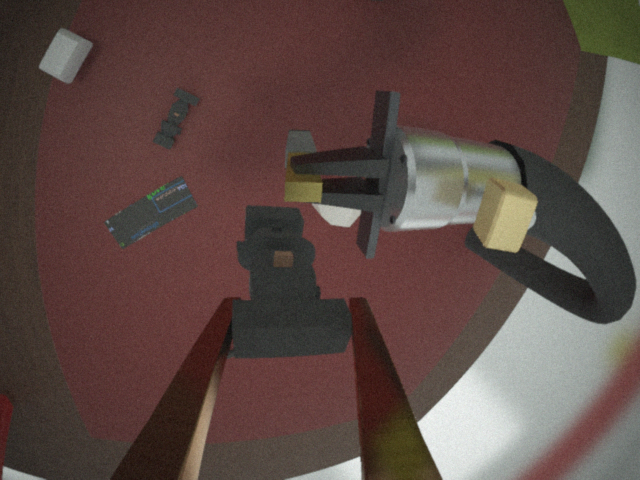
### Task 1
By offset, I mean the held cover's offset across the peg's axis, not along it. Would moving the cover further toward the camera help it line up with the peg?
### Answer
Yes

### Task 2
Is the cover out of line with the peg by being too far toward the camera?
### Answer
No

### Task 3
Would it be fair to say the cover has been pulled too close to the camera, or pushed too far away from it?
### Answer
pushed

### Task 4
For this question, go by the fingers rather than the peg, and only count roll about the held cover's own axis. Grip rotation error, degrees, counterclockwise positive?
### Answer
-11°

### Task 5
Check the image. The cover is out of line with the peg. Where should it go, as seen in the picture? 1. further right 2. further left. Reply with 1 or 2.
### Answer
1

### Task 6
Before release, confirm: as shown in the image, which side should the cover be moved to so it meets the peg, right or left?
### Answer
Right

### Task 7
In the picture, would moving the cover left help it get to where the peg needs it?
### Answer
No

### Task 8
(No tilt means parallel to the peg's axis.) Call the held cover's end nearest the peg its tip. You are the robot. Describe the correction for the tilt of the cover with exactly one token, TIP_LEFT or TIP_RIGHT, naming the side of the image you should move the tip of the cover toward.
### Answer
TIP_RIGHT

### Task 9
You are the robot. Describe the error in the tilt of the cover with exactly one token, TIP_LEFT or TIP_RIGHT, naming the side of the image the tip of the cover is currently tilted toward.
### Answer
TIP_LEFT

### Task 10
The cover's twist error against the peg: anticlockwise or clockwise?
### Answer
The twist error is clockwise.
